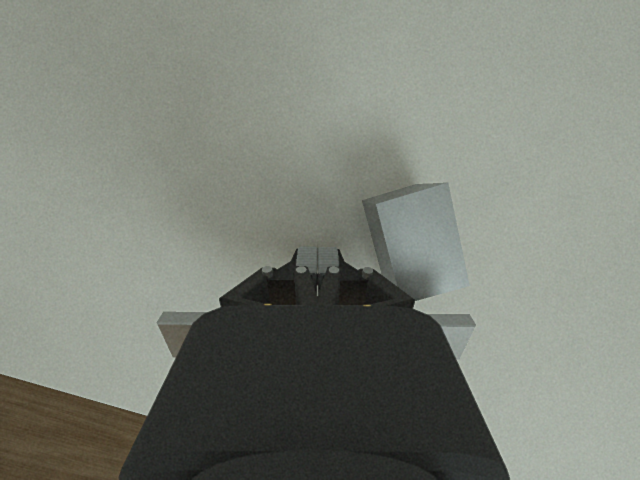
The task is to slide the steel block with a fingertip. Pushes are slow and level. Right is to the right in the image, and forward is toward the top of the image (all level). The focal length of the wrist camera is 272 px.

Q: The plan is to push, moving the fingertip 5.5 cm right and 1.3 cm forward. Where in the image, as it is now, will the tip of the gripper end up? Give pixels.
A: (423, 238)

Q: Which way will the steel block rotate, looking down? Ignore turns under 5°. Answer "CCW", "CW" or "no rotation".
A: CCW
